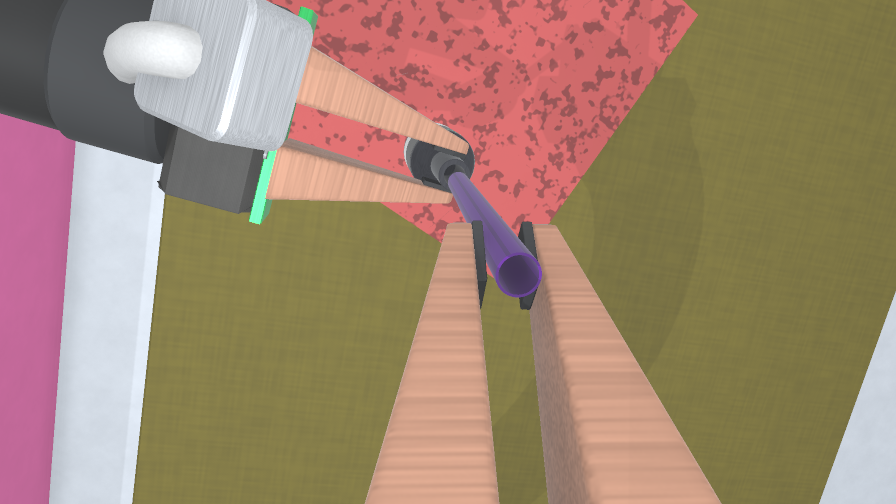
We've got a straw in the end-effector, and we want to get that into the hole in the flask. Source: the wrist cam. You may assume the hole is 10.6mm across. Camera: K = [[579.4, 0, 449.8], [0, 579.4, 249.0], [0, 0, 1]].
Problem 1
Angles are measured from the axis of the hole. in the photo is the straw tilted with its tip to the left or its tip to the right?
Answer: right

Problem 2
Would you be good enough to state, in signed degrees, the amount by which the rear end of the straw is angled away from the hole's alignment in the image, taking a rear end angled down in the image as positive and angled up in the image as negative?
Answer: -3°

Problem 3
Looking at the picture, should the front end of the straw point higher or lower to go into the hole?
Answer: higher

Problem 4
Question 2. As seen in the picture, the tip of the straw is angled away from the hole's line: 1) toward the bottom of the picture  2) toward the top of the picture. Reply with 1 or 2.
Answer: 1

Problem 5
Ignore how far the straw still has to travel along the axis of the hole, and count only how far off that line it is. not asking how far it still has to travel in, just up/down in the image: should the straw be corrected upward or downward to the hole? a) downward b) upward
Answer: a

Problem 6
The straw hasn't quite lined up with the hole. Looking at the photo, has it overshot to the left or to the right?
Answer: It has overshot to the left.
